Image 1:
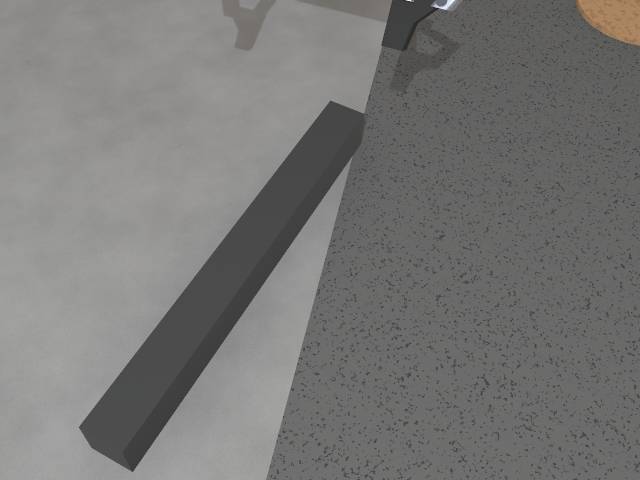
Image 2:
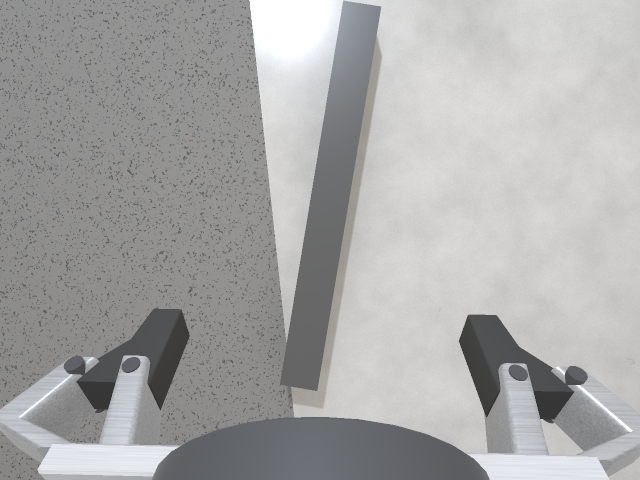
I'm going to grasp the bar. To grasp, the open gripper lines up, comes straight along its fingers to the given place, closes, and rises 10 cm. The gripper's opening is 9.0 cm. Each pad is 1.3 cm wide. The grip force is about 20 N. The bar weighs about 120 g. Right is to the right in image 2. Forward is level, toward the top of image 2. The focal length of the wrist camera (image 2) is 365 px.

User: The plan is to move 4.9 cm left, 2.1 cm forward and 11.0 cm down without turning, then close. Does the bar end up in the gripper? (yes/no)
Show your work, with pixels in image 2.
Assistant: Open fingertips: (175, 247) and (318, 249)
Their height above the table: 1.7 cm
Way in: a finger hits the bar at (332, 271).
Answer: no

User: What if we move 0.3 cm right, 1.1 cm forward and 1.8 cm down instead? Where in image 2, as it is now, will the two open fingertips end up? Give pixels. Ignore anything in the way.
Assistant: (212, 282) and (453, 287)
